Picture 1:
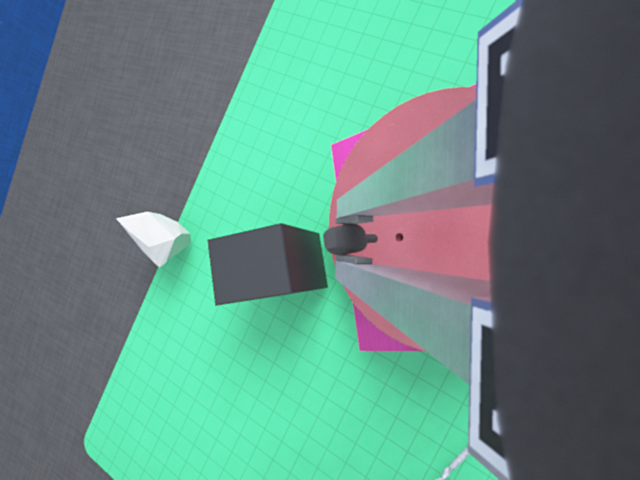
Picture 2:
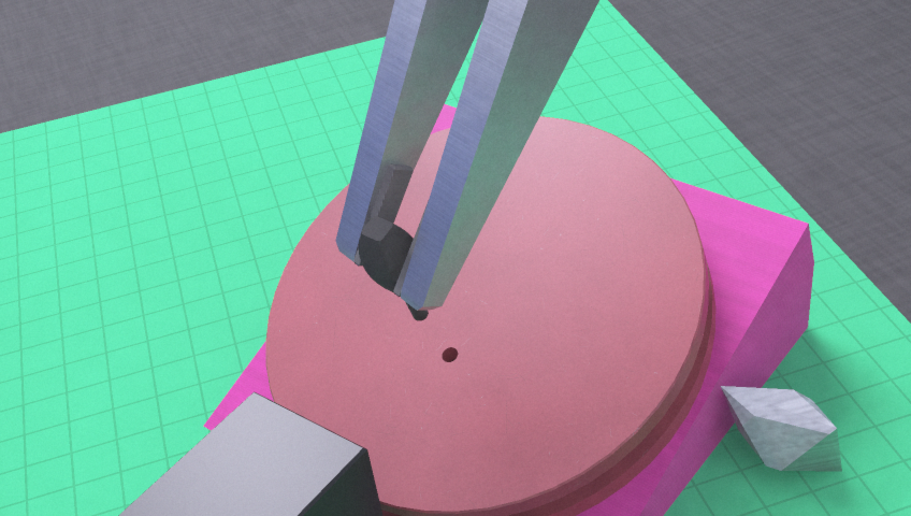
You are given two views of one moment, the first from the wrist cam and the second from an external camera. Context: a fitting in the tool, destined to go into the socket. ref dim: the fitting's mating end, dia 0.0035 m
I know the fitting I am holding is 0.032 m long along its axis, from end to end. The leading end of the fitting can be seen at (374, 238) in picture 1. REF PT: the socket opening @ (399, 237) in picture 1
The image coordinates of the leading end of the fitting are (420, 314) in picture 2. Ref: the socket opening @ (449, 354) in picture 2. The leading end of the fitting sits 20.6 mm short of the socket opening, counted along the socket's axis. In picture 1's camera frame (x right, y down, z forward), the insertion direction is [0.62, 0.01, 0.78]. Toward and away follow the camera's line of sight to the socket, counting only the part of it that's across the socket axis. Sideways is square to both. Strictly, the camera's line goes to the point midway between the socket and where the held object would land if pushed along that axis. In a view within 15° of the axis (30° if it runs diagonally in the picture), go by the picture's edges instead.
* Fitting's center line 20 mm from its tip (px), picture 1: (348, 239)
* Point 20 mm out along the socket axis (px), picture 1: (376, 236)
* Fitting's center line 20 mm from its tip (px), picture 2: (394, 263)
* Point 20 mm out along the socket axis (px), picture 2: (421, 311)
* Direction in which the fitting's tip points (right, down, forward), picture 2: [0.25, 0.57, 0.79]
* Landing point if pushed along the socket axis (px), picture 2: (450, 358)
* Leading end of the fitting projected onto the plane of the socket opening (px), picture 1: (397, 239)
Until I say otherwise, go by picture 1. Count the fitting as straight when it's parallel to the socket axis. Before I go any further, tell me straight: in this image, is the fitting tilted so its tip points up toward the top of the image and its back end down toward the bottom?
Yes
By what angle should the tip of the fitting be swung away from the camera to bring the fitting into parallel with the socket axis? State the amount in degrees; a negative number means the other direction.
-4
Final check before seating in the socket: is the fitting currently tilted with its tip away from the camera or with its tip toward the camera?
It is tilted with its tip 4° away from the camera.
